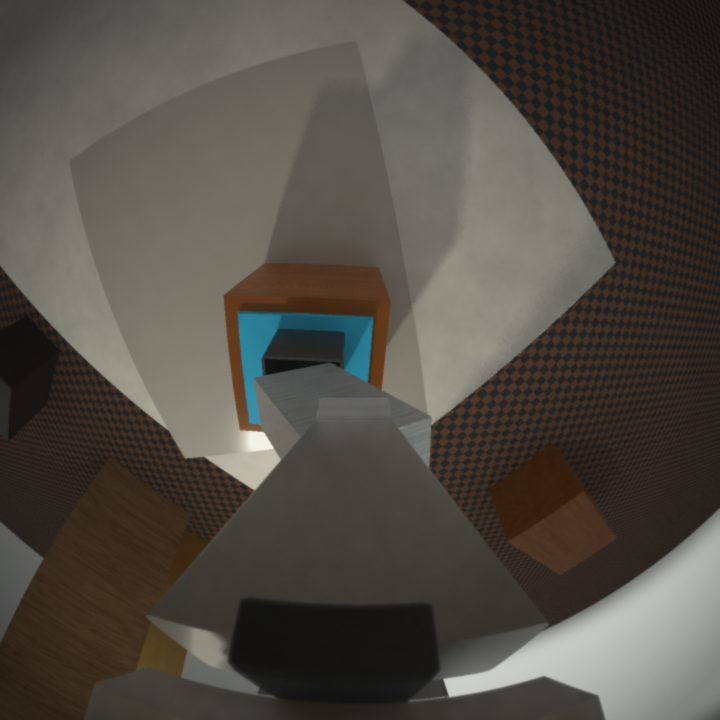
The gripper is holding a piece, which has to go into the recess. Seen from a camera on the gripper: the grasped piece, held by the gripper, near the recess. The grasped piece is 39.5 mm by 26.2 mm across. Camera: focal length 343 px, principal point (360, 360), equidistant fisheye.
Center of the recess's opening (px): (302, 382)
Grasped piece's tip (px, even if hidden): (295, 395)
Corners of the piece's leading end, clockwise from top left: (254, 378), (329, 363), (333, 409), (262, 427)
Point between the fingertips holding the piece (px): (354, 449)
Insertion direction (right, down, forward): [-0.01, -0.45, 0.89]
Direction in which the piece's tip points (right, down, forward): [-0.48, -0.21, 0.85]
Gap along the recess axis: 21.8 mm
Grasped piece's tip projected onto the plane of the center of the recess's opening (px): (301, 373)

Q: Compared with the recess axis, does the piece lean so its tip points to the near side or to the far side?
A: Far side

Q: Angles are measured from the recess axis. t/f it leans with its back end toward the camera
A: true

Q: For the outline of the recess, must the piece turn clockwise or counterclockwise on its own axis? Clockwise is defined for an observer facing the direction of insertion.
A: Clockwise

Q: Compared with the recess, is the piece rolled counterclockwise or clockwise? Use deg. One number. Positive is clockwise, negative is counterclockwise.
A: -4

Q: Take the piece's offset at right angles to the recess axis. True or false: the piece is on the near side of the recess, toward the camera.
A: True
